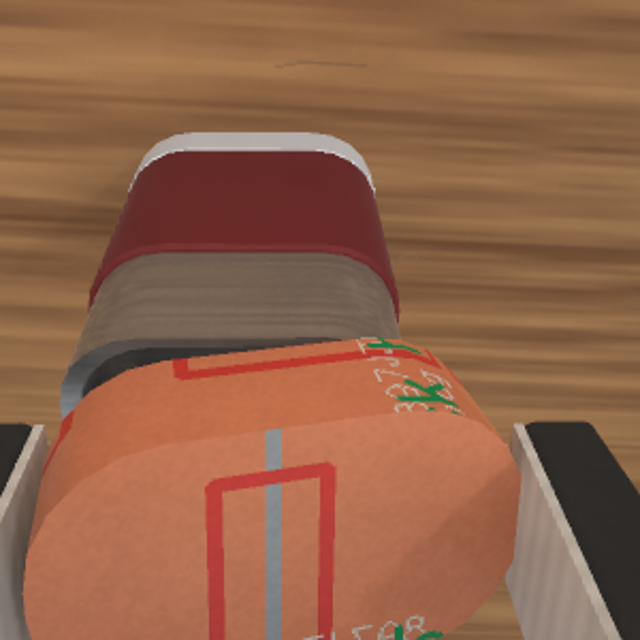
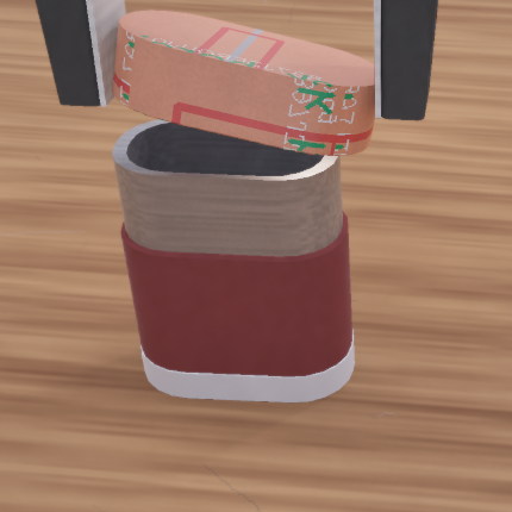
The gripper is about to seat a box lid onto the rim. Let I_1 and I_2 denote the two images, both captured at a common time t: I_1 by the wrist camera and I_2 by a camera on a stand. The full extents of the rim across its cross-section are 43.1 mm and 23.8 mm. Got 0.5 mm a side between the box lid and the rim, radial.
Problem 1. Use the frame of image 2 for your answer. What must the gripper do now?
Tilt the box lid's rear end 14 deg to the left and 8 deg nearer to the camera, pivoting on its leading end. Move the box lid 3.8 mm to the left and 0.8 mm further from the camera. Then push it straight on.
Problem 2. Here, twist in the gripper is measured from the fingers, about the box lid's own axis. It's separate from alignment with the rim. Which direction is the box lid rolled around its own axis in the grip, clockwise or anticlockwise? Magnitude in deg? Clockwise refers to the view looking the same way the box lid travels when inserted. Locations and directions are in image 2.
0 deg
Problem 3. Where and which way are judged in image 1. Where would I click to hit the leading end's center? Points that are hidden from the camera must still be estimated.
(268, 461)
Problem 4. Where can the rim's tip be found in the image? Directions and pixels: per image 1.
(237, 413)
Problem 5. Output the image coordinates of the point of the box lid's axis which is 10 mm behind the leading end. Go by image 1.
(285, 532)
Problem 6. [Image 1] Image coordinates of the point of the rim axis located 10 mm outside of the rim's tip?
(232, 486)
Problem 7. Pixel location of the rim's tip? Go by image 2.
(227, 147)
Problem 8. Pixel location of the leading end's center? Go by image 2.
(244, 115)
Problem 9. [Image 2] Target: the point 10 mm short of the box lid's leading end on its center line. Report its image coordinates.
(252, 63)
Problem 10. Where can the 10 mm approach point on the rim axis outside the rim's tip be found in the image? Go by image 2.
(222, 99)
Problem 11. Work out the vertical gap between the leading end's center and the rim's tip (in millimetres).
6.9
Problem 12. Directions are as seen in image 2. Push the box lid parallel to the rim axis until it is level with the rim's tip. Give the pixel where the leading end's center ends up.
(247, 148)
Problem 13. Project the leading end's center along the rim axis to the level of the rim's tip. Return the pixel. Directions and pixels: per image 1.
(269, 412)
